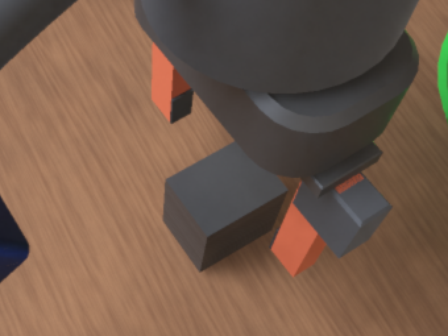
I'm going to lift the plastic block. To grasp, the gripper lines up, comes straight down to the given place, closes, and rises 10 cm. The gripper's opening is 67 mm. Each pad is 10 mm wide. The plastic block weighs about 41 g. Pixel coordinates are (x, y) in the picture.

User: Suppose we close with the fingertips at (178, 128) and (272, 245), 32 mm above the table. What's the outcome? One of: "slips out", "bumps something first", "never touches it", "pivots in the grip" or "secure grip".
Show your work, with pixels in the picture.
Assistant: Way in: clear.
The fingers overlap it by 5 mm from their tips.
Width at the pads: 30 mm
Once gripped, the pads press on it head-on.
Weight: about 41 g
Center of mass: (221, 206), 1 mm horizontally from the middle of where it's gripped
The pads can hold that.
Answer: secure grip
